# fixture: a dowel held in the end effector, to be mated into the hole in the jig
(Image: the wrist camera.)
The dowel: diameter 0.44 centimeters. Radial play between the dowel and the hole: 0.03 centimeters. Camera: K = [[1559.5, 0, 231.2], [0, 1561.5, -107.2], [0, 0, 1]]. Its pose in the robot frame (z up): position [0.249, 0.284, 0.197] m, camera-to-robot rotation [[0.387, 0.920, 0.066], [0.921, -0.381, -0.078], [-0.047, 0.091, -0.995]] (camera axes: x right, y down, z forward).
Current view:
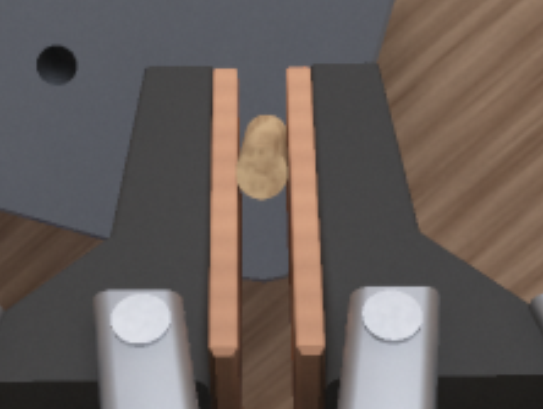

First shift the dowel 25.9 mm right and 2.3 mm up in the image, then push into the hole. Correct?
No. That move goes the wrong way. Tilt the dowel's rear end 8° down in the image, pivoting on its tip. Move the dowel 25.9 mm left and 2.3 mm up in the image. Then guide it straight in.
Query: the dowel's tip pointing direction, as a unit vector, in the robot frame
[0.13, -0.06, -0.99]
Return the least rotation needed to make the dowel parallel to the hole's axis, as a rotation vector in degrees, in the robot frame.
[4, 7, 0]
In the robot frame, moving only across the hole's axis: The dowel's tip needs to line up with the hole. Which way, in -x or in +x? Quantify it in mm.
-x, 12.1 mm
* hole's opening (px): (56, 65)
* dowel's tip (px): (266, 135)
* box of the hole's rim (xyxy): [36, 45, 76, 85]
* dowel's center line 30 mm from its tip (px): (261, 172)
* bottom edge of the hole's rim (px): (56, 85)
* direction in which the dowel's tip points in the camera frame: [0.04, 0.05, 1.00]
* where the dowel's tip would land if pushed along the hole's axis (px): (271, 86)
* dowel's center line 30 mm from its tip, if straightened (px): (257, 222)
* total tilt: 8°
